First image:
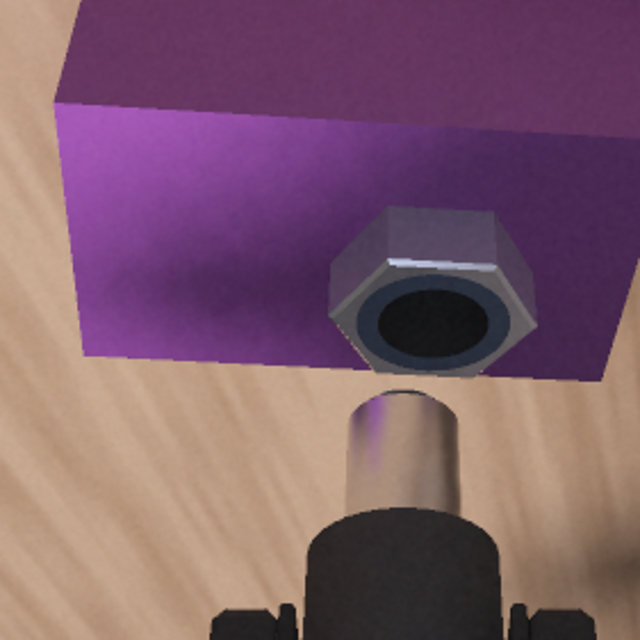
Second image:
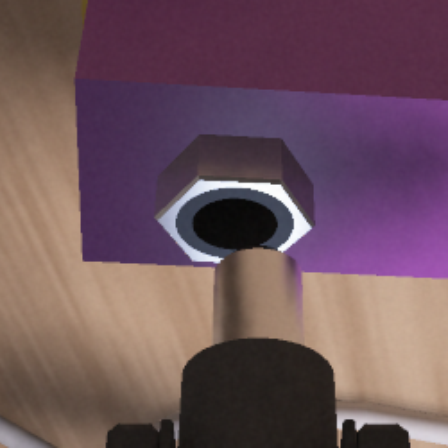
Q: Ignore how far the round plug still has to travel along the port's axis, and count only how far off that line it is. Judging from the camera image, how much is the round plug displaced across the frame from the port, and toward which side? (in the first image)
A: 2.8 mm toward the left
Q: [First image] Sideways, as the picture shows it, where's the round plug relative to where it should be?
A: Too far left
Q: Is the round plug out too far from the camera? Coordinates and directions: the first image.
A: Yes
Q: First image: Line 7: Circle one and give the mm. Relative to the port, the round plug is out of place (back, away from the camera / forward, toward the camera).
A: Back, away from the camera, 2.8 mm
